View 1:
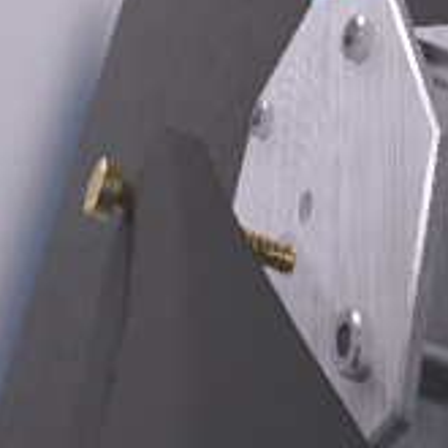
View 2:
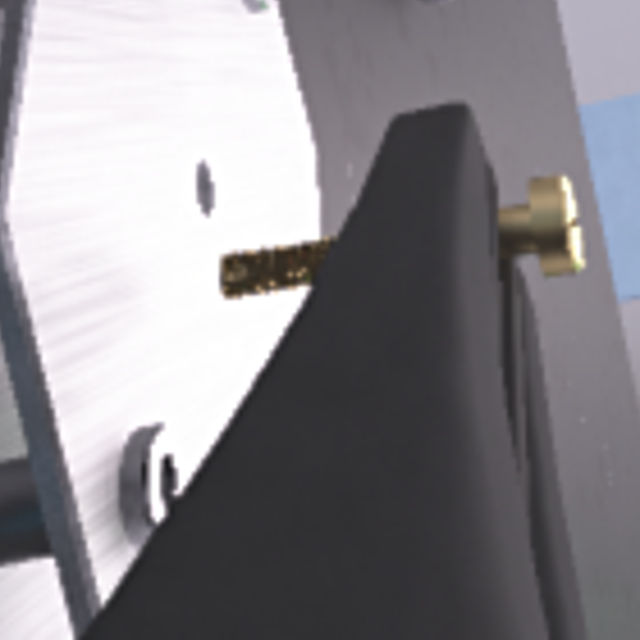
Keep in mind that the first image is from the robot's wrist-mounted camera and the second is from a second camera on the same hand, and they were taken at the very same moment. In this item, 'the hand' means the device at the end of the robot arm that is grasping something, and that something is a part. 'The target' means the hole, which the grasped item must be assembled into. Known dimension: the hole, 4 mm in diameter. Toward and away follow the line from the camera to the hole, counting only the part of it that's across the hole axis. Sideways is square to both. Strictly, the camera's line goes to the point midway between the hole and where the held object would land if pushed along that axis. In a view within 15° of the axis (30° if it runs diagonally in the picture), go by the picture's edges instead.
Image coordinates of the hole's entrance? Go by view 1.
(304, 208)
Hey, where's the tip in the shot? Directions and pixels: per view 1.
(290, 261)
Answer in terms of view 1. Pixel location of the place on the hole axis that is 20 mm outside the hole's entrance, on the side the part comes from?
(151, 155)
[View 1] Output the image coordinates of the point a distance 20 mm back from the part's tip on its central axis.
(121, 195)
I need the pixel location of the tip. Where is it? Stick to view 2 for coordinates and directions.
(224, 276)
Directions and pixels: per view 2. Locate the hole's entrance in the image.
(204, 187)
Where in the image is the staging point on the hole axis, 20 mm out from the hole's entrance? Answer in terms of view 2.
(466, 130)
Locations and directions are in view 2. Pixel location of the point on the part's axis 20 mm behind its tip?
(522, 229)
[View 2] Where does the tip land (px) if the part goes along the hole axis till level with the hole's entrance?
(172, 287)
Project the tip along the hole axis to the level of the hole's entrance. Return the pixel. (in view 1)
(321, 272)
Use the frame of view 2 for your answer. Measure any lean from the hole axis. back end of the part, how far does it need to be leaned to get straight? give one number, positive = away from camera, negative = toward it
-2°
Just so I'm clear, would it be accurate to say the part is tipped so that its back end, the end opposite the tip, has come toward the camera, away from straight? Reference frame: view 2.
No
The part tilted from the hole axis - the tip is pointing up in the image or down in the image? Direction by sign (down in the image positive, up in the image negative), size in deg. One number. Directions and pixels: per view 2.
-3
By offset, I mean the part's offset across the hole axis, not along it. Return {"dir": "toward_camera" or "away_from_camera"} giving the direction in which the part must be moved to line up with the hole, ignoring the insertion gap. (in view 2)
{"dir": "away_from_camera"}
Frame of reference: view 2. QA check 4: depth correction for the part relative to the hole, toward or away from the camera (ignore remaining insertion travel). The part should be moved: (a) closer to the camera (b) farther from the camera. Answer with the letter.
b
